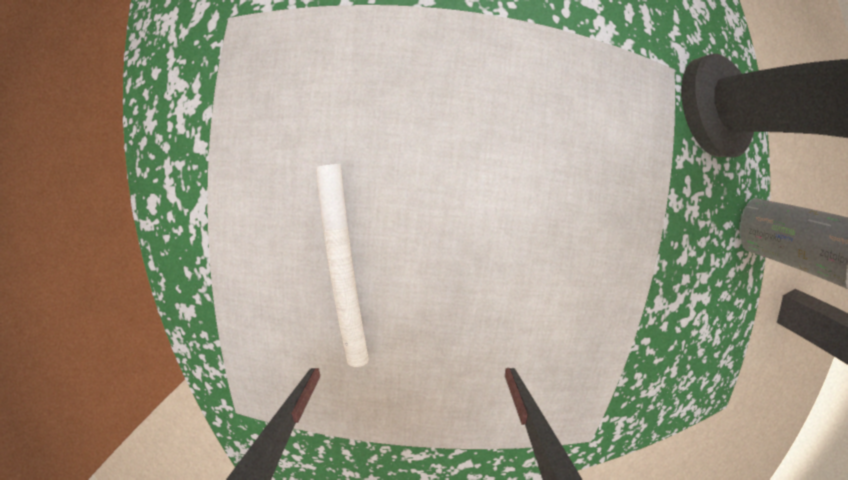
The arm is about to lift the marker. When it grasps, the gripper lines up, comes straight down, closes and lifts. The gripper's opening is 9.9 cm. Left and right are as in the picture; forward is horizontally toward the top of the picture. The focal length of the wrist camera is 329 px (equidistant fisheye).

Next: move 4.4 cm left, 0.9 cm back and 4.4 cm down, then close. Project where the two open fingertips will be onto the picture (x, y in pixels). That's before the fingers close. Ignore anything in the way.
[281, 341] and [423, 346]

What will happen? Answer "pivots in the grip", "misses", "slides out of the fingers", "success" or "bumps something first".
misses

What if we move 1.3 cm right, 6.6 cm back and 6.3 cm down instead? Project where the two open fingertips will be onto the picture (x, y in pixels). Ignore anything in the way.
[369, 396] and [495, 393]

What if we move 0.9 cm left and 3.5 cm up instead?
[281, 410] and [499, 416]
